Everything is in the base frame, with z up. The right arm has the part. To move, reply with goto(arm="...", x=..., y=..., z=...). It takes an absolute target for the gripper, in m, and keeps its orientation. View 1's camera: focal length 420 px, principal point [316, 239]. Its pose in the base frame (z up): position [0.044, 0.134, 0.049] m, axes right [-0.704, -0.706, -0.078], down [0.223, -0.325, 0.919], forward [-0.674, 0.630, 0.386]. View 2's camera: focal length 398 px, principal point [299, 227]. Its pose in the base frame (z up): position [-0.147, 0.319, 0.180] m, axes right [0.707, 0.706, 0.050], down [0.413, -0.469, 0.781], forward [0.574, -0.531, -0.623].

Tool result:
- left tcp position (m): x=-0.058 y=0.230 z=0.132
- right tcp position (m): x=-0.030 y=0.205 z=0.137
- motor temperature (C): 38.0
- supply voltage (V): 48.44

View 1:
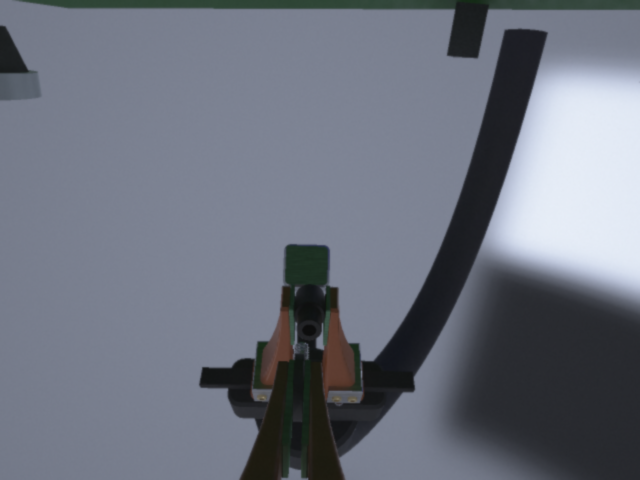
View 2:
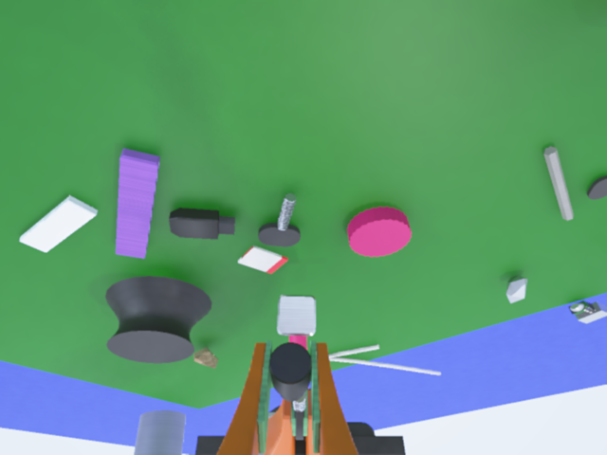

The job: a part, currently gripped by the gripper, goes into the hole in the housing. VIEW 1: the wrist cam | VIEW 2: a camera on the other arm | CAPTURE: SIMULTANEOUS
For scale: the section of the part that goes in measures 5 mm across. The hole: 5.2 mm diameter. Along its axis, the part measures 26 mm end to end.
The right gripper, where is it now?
x=-0.030 y=0.205 z=0.137

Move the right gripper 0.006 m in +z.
goto(arm="right", x=-0.030, y=0.205, z=0.143)
